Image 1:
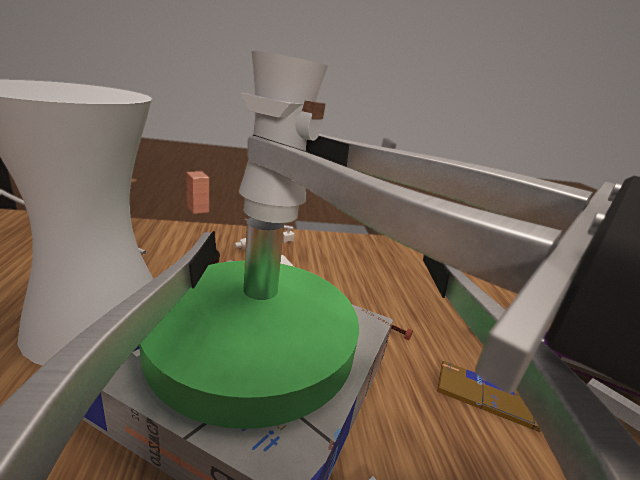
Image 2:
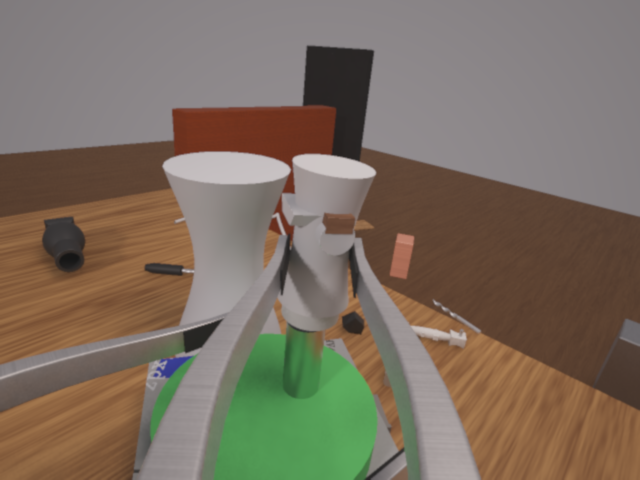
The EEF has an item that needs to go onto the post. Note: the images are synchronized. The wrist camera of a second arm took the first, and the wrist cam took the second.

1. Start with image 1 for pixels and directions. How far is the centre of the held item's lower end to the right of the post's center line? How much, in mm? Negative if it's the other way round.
2.1

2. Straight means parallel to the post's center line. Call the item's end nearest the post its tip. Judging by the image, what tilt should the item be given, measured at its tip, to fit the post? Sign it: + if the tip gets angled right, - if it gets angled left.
3°

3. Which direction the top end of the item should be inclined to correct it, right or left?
It should be inclined to the left.

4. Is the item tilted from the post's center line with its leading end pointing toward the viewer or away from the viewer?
toward

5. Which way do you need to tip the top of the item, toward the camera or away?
toward

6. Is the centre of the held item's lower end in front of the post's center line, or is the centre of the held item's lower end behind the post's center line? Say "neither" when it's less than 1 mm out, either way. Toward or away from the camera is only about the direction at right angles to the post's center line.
neither

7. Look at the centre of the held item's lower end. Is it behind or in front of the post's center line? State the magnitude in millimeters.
in front, 0.5 mm

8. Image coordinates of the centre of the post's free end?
[265, 222]

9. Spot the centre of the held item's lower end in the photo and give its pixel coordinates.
[270, 213]

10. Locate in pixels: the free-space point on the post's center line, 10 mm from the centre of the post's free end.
[267, 202]

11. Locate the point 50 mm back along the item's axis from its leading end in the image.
[284, 102]

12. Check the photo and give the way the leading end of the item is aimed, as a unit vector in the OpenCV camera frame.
[-0.17, 0.91, 0.38]

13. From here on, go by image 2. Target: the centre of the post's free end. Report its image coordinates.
[306, 320]

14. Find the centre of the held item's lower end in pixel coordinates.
[310, 313]

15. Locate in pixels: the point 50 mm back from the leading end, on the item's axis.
[327, 207]

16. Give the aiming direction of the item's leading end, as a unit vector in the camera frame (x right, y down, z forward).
[-0.15, 0.90, 0.41]

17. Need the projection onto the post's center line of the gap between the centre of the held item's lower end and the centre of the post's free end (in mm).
5.2 mm

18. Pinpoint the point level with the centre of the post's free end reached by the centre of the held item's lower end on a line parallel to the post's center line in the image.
[309, 322]

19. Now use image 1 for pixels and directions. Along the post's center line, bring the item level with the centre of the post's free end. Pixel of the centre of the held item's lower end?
[270, 223]
